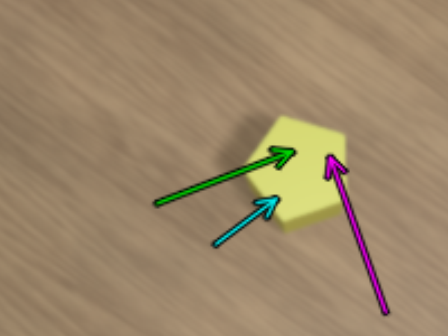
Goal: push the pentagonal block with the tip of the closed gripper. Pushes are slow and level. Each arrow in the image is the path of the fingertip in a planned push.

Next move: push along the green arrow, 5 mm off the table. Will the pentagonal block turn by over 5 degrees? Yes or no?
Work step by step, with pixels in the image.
The push goes from (156, 203) to (291, 151).
In the image, it goes mostly right.
The center of mass is at (299, 177). Projected to the push's height, it's at (299, 185).
The push's line passes above the center of mass.
Pushing right, above the center of mass, turns it clockwise.
Answer: Yes
